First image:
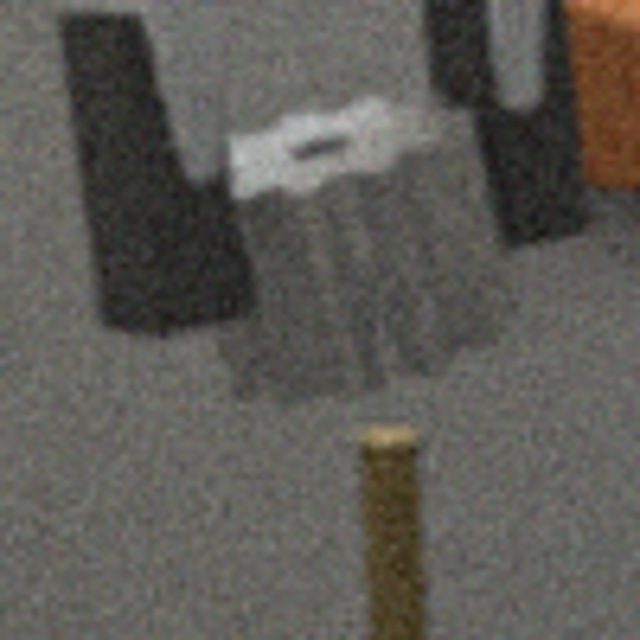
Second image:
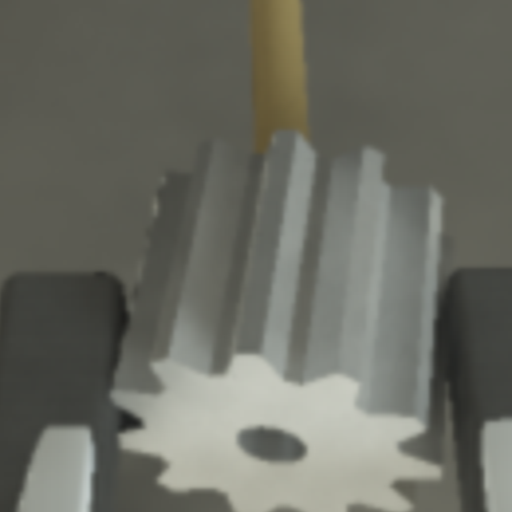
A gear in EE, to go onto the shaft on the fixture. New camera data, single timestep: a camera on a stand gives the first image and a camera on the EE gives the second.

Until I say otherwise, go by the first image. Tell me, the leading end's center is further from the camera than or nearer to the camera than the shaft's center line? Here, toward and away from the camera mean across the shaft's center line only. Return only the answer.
Further
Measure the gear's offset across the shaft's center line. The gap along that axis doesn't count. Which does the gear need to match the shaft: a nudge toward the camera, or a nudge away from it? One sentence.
It needs a nudge toward the camera.
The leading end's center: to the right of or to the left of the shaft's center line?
Left
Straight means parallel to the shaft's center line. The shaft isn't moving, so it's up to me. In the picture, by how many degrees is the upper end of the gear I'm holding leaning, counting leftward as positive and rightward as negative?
11°
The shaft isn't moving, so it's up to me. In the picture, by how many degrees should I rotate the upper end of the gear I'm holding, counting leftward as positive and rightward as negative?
-11°
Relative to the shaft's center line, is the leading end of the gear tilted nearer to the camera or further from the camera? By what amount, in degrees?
3 degrees further
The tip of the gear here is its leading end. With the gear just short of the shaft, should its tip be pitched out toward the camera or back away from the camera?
Out toward the camera
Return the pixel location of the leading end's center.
(374, 349)
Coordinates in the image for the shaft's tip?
(388, 435)
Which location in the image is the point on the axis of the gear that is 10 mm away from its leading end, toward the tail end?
(345, 240)
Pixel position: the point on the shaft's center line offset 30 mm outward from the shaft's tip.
(369, 87)
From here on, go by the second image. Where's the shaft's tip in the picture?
(283, 174)
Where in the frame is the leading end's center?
(304, 222)
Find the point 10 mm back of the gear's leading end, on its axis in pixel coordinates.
(287, 336)
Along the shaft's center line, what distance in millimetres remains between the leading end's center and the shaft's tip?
6.6 mm
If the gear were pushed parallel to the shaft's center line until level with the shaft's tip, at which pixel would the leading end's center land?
(300, 151)
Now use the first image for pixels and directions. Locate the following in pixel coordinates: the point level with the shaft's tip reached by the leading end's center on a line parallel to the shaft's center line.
(378, 424)
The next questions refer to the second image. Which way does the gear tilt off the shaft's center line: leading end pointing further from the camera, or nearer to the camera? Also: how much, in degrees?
4 degrees further
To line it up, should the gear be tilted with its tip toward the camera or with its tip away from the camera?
Tilt it 4° with its tip toward the camera.
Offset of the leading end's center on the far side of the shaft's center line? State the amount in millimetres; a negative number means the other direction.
-3.6
